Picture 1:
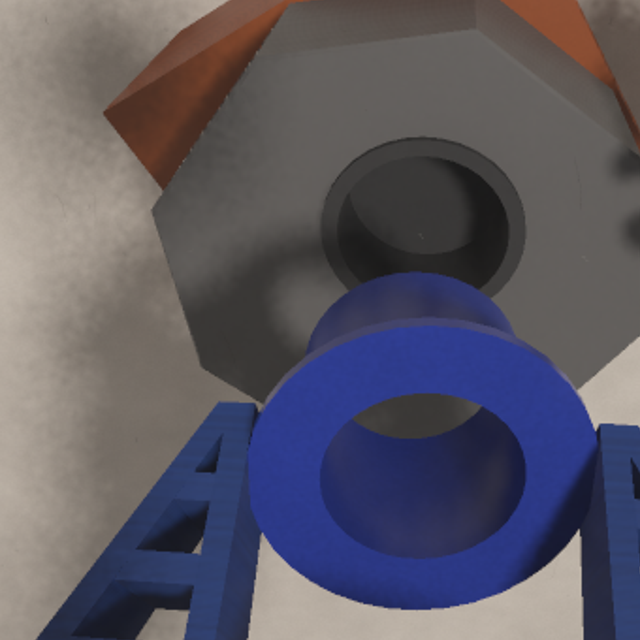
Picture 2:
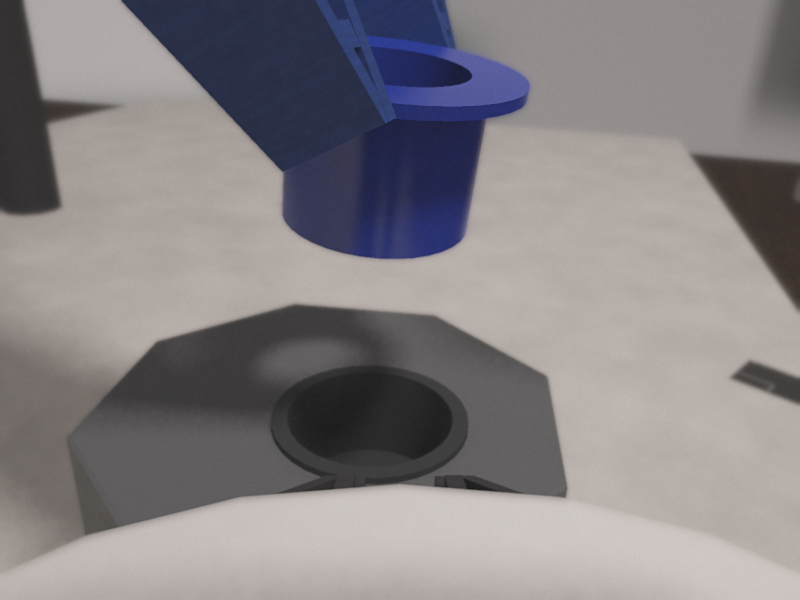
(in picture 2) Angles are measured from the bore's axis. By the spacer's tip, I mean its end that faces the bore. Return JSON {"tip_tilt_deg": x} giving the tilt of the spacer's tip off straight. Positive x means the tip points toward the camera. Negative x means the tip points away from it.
{"tip_tilt_deg": -6.9}
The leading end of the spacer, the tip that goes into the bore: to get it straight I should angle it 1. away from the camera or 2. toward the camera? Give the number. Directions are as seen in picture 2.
2
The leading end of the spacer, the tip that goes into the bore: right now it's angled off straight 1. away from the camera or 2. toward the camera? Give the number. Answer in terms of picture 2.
1
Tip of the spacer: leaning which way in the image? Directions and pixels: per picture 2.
Left
